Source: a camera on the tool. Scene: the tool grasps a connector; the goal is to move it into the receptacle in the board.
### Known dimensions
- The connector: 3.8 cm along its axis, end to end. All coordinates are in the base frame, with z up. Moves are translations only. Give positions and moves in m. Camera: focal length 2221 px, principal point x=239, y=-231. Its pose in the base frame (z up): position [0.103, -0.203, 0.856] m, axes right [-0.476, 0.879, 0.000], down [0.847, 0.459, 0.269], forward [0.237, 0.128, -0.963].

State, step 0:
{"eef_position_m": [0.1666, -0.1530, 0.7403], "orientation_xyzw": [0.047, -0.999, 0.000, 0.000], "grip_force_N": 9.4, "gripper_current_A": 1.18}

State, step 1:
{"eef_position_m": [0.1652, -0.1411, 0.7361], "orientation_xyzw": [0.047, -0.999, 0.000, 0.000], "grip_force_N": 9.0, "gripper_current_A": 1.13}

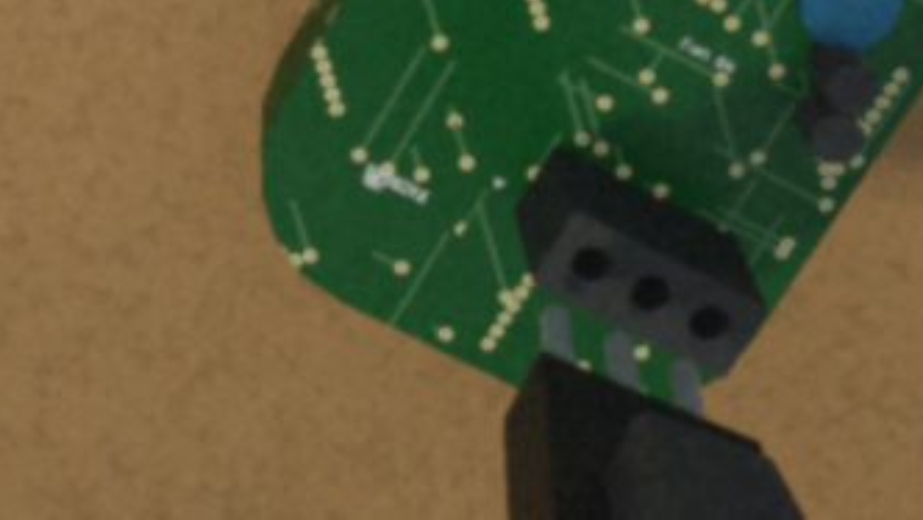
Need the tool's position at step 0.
[0.1666, -0.1530, 0.7403]
